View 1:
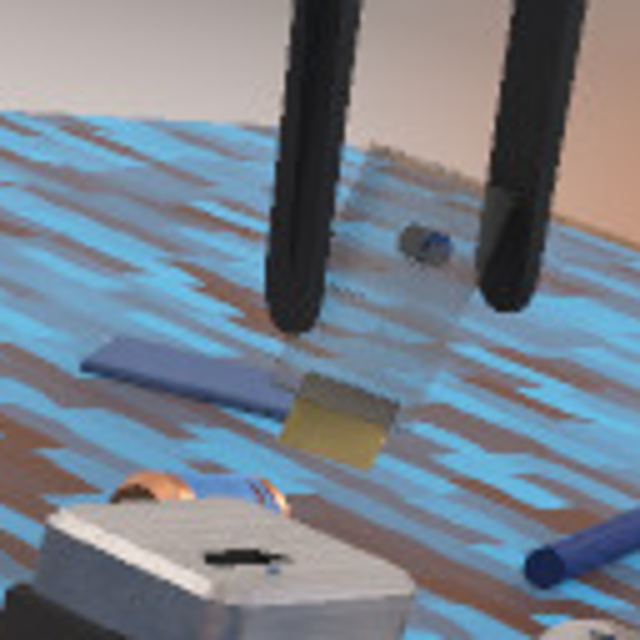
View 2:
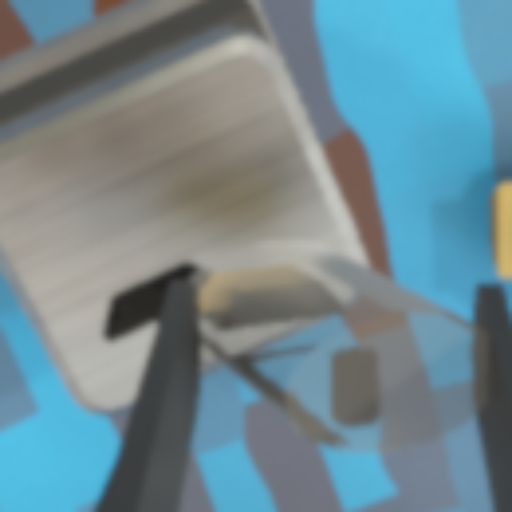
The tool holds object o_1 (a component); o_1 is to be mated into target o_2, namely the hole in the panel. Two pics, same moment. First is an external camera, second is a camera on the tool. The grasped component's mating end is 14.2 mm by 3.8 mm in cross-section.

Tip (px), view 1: (317, 454)
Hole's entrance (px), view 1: (241, 557)
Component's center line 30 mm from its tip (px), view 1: (419, 225)
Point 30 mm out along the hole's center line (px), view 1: (307, 324)
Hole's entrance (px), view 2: (158, 297)
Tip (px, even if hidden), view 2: (251, 284)
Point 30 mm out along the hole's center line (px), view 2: (184, 395)
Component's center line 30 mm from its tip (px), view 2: (363, 359)
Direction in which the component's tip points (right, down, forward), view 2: [-0.40, -0.27, 0.88]
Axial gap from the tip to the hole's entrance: 12.7 mm
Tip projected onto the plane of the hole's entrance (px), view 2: (236, 250)
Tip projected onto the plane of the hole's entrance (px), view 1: (289, 550)

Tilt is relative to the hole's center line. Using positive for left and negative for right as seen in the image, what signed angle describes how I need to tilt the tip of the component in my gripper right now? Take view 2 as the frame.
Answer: -12.0°

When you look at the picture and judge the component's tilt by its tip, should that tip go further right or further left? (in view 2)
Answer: The tip should go further right.

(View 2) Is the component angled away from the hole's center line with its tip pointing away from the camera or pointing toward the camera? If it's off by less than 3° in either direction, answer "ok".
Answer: ok

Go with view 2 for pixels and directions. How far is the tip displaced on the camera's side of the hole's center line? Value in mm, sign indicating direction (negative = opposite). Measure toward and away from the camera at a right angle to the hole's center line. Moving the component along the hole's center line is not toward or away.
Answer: 2.3

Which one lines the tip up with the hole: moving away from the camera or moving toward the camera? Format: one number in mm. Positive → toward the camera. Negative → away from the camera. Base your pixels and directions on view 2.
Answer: -2.3

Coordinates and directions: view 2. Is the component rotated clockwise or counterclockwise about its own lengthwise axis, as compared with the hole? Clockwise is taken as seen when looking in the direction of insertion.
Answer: Clockwise

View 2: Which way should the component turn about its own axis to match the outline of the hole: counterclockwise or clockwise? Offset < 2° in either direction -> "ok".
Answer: Counterclockwise
